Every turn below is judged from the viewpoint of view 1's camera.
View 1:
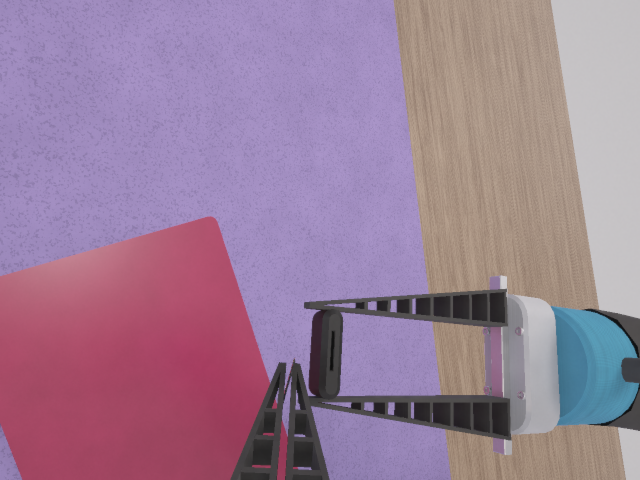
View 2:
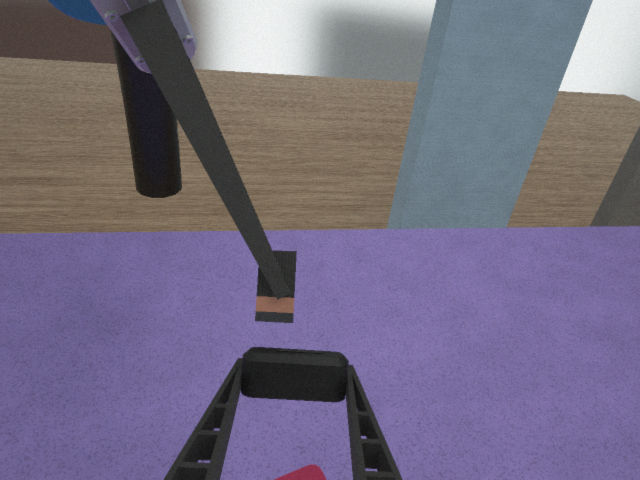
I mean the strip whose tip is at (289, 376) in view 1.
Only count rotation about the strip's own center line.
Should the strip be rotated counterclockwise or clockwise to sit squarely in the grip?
Counterclockwise
